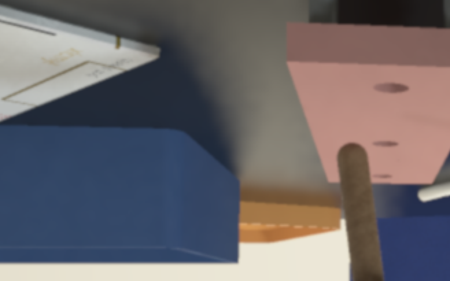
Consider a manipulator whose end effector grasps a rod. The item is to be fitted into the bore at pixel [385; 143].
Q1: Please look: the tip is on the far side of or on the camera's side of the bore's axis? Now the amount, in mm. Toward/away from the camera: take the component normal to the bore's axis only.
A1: Camera's side, 40.2 mm

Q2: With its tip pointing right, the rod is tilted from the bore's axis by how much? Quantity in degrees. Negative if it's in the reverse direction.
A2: -7.5

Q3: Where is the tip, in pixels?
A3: (350, 143)

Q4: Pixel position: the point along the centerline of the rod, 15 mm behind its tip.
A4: (360, 218)

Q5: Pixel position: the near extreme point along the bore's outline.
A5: (385, 141)

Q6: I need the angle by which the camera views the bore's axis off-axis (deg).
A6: 78.4°

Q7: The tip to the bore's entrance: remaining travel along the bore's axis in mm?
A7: 8.2 mm

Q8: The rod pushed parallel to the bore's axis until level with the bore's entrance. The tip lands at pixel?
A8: (350, 101)

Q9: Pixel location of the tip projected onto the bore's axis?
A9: (385, 176)
